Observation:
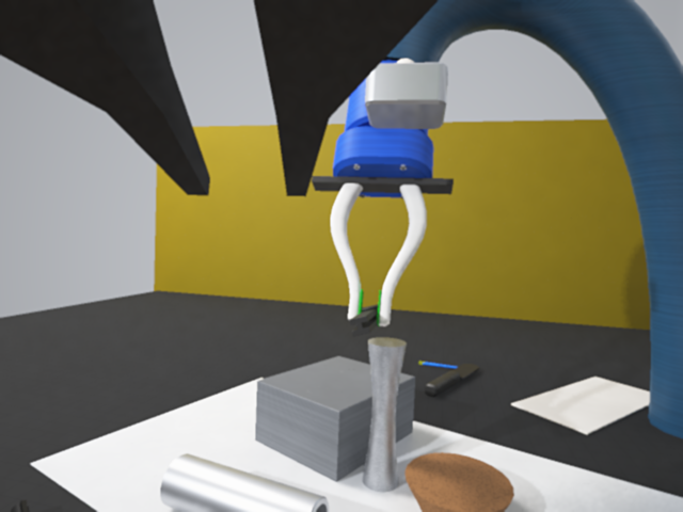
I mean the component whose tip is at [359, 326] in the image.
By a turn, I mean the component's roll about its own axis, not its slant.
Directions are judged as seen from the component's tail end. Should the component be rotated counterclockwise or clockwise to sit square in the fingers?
counterclockwise
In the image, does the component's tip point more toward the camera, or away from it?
toward
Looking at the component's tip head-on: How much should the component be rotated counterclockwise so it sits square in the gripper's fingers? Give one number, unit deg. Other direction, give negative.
-16
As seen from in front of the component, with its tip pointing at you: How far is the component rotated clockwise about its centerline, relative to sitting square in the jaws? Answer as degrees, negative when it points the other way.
-16
